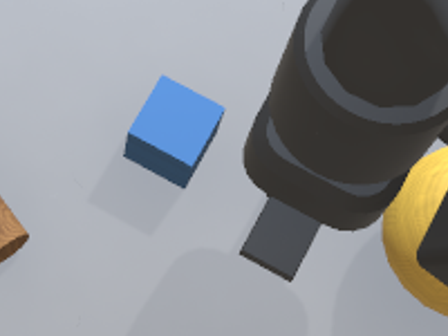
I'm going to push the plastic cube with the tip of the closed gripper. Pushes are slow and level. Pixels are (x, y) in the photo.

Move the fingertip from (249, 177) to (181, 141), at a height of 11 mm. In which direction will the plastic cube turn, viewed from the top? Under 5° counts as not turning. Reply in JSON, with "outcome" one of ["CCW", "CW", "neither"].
{"outcome": "neither"}
